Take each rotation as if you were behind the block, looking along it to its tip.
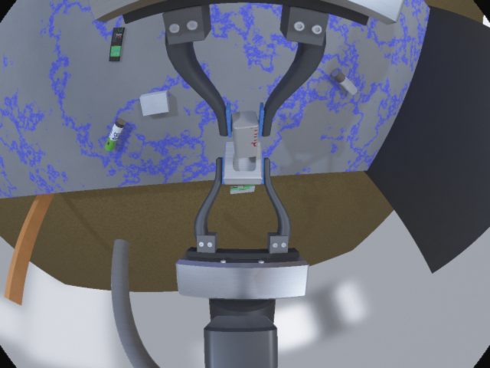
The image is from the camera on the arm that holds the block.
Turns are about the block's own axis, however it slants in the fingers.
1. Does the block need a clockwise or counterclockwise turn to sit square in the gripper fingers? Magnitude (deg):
clockwise, 9°
